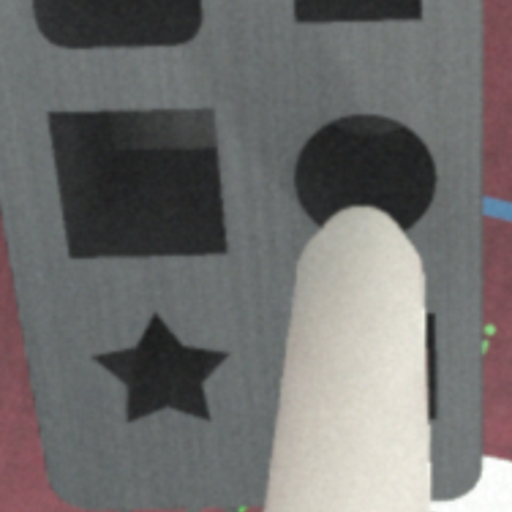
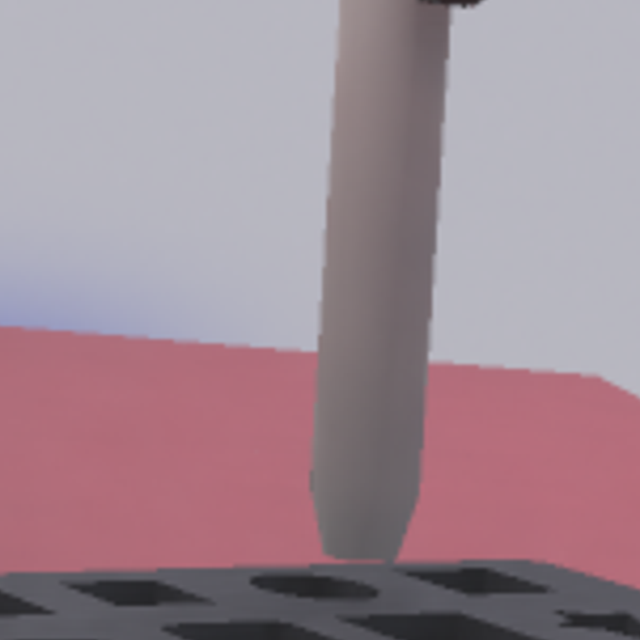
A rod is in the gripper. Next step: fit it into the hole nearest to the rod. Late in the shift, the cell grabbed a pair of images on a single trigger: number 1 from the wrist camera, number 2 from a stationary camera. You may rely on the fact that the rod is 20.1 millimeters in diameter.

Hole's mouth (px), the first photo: [365, 179]
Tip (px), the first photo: [361, 243]
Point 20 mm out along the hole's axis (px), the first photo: [363, 236]
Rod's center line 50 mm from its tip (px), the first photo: [353, 406]
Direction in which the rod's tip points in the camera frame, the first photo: [0.00, -0.43, 0.90]
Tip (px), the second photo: [360, 555]
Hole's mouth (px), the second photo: [314, 586]
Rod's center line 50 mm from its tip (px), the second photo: [377, 281]
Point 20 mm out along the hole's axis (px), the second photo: [325, 476]
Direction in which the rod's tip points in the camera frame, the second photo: [-0.06, 1.00, 0.07]
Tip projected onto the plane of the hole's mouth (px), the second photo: [357, 586]
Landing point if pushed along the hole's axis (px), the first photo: [362, 227]
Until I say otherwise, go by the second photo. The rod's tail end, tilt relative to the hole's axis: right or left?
Left
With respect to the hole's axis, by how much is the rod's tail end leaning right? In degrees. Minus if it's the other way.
-1.9
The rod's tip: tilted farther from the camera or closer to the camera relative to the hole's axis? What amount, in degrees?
Farther, 1.4 degrees
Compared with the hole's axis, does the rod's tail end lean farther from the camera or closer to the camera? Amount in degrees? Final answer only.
Closer, 1.4 degrees
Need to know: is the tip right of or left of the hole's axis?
Right
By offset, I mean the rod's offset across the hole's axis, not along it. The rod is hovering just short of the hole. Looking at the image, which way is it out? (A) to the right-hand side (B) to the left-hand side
A
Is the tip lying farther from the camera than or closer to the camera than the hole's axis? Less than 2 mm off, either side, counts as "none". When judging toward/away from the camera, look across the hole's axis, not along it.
Farther
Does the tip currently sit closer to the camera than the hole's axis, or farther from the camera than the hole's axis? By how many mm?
Farther, 4.7 mm
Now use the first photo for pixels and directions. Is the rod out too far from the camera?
Yes
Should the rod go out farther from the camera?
No
